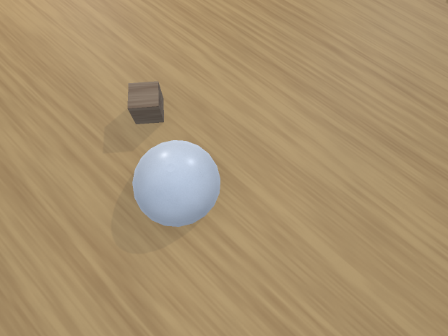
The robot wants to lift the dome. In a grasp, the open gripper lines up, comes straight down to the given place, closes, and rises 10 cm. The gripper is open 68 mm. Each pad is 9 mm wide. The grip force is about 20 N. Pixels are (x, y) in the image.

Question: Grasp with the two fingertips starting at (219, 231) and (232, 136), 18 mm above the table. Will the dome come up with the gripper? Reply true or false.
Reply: false
